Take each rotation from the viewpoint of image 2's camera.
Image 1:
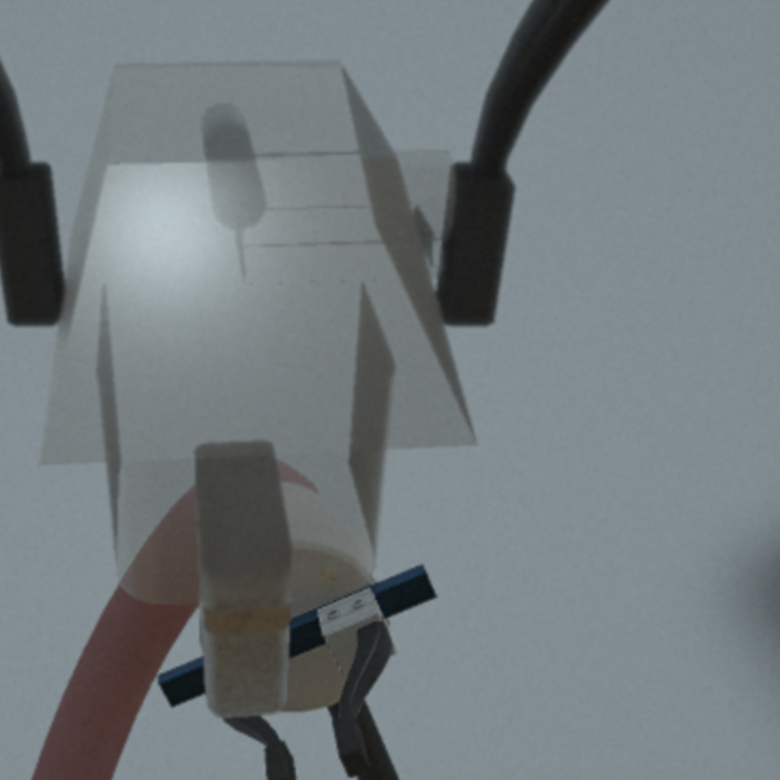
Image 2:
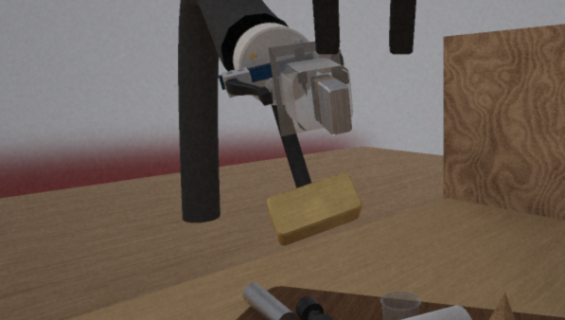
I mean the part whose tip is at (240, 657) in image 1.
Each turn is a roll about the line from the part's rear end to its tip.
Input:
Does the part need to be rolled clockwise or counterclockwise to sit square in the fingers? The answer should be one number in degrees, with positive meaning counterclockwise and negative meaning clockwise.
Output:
4.9
